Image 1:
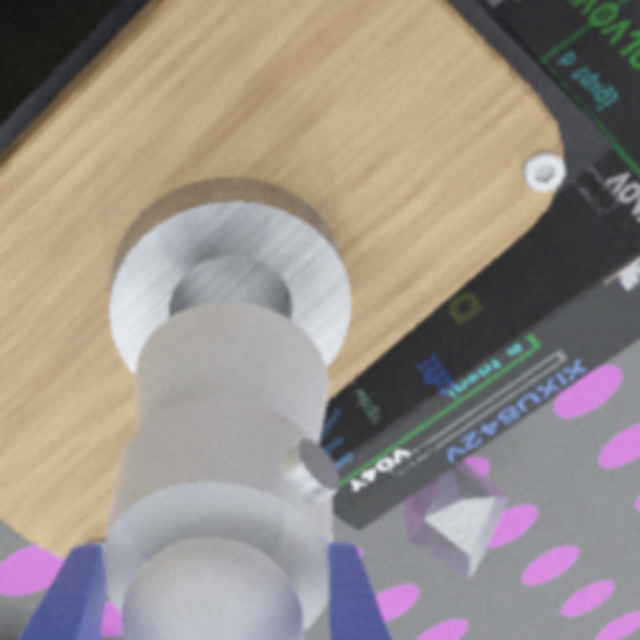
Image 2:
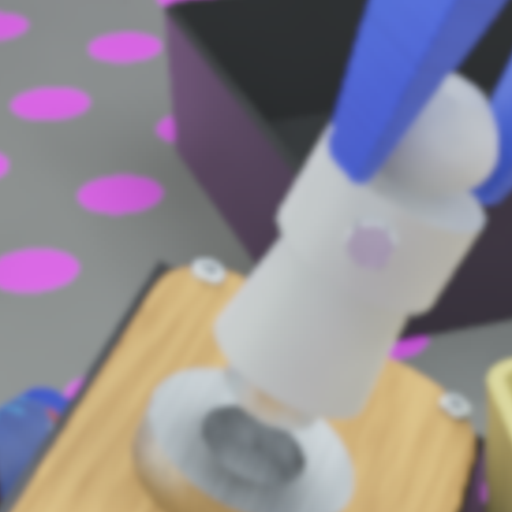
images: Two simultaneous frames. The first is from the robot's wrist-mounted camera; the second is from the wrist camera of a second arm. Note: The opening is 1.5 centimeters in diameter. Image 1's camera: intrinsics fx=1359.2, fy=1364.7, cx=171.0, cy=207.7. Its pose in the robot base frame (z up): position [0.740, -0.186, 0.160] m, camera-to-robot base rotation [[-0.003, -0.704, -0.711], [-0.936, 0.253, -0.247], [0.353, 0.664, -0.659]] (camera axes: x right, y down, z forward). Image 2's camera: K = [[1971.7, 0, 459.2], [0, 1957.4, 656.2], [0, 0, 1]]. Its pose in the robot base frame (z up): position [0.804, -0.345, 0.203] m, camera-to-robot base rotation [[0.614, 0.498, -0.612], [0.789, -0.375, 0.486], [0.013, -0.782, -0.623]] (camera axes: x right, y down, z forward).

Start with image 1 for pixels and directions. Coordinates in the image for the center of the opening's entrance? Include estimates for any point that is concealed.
[230, 311]
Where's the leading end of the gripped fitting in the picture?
[233, 352]
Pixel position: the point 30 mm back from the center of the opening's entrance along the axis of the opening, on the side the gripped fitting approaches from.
[251, 461]
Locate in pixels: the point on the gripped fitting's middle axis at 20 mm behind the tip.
[224, 464]
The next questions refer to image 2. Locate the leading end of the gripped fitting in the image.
[269, 398]
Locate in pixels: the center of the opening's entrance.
[254, 444]
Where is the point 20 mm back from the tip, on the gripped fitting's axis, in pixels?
[344, 277]
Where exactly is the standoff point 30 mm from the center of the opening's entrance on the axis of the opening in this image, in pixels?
[350, 270]
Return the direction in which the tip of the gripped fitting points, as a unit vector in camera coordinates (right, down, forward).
[-0.51, 0.69, 0.51]
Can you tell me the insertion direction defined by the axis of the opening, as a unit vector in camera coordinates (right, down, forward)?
[-0.46, 0.64, 0.61]
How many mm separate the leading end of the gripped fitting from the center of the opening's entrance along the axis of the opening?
7 mm
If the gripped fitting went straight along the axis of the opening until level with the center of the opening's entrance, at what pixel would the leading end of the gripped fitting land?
[249, 435]
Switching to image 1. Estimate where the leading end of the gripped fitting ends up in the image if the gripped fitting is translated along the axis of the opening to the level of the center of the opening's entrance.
[229, 323]
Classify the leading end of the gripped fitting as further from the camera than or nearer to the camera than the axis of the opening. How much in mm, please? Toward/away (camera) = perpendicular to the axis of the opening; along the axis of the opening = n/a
2 mm further
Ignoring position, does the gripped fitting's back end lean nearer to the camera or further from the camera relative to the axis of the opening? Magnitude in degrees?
2° further
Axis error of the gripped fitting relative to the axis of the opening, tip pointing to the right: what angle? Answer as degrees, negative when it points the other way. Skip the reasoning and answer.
7
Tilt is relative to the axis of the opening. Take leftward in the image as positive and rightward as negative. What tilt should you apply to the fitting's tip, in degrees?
7°
